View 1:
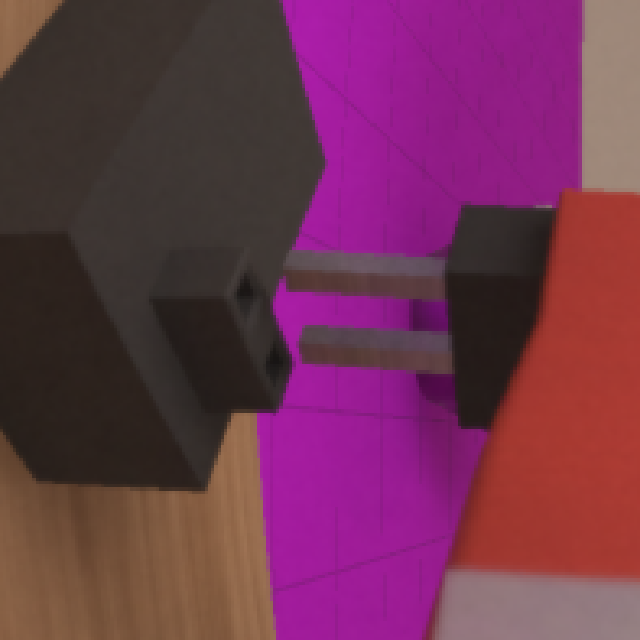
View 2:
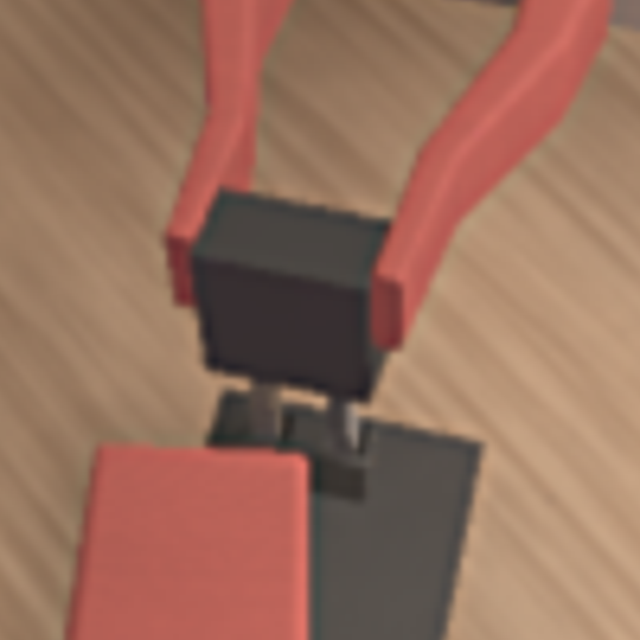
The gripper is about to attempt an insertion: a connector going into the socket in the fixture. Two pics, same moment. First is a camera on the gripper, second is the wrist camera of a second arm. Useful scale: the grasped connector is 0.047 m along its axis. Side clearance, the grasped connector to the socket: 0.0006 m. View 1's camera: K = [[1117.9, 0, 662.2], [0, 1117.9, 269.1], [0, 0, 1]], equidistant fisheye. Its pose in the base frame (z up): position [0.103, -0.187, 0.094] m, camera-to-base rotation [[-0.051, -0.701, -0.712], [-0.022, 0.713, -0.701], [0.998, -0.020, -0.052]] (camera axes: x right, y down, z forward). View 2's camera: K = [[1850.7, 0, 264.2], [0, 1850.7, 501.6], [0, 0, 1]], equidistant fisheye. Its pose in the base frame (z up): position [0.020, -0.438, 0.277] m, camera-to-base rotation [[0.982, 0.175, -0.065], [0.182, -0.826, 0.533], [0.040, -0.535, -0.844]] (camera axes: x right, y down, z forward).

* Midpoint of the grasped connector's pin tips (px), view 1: x=295, y=308
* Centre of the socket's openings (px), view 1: x=264, y=332
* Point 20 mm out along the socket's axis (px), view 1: x=418, y=331
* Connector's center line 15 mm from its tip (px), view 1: x=411, y=315
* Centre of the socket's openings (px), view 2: x=309, y=429
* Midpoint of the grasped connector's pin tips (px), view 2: x=306, y=439
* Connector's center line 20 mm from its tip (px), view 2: x=300, y=359
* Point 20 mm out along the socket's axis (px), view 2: x=317, y=353
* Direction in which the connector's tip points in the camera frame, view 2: [0.06, 0.55, 0.83]
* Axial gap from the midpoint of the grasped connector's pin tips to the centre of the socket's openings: 3.2 mm
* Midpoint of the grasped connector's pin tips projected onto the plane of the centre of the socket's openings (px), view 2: x=304, y=450
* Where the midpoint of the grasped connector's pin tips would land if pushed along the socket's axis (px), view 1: x=272, y=308

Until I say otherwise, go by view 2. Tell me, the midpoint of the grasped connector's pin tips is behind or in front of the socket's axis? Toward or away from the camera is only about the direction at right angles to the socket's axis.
In front

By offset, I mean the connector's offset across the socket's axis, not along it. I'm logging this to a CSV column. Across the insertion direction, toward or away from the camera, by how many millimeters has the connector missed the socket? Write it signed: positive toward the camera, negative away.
4.0

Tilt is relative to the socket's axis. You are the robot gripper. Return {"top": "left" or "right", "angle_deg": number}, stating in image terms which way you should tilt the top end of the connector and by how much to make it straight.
{"top": "right", "angle_deg": 6}

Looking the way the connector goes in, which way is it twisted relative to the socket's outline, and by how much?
Clockwise, 5°

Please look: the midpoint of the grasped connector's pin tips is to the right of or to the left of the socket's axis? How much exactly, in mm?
0.4 mm left
